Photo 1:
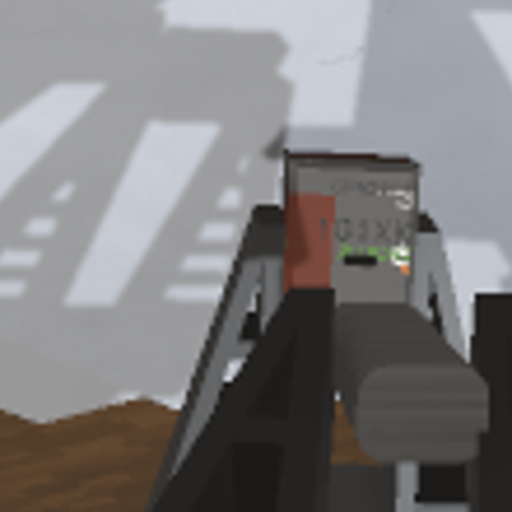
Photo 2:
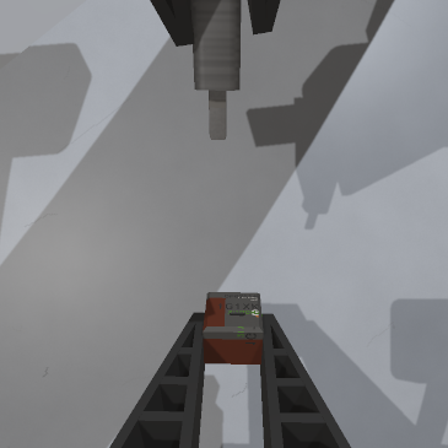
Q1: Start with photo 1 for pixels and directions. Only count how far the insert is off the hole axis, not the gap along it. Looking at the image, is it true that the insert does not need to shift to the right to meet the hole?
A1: No
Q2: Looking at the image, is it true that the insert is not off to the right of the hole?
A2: Yes
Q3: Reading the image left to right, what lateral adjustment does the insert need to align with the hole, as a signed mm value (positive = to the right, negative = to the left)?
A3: +6.7 mm
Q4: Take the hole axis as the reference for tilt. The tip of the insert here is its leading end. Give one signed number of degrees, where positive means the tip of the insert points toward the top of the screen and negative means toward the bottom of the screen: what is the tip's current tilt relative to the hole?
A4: -2.0
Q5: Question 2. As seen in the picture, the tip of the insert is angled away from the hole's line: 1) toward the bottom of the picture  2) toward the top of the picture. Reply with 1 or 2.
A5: 1
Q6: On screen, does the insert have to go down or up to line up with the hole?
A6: Down
